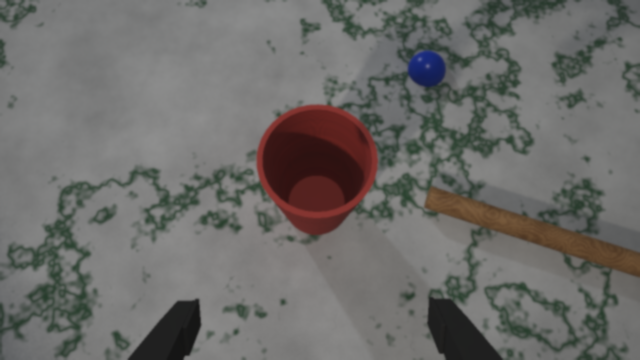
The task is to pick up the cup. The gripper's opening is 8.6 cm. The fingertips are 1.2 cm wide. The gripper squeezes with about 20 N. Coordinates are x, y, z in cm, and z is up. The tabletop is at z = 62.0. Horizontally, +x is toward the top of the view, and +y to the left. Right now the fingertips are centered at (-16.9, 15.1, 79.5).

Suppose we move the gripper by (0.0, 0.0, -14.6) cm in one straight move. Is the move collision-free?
Yes.

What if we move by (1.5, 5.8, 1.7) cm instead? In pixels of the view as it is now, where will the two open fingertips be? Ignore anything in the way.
(28, 265) and (273, 263)

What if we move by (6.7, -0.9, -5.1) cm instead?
(249, 185) and (413, 184)

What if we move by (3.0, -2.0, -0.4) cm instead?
(257, 235) and (468, 234)

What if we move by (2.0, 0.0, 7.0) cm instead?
(144, 215) and (483, 213)

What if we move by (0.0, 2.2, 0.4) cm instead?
(137, 311) and (370, 309)

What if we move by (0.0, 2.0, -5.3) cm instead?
(183, 318) and (362, 316)

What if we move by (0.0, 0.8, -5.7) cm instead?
(209, 318) and (385, 317)

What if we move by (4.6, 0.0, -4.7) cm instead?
(229, 221) and (400, 220)
